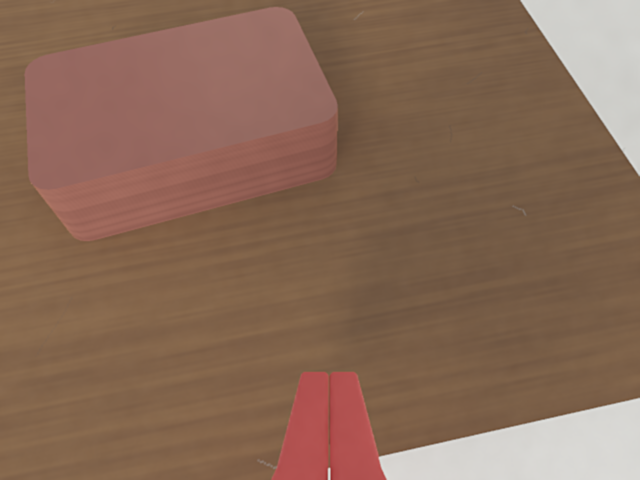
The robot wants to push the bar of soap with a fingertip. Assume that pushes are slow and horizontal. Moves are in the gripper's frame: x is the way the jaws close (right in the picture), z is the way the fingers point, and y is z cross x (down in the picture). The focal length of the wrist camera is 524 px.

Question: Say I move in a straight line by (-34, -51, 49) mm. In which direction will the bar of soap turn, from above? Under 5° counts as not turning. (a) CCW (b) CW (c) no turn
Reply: c
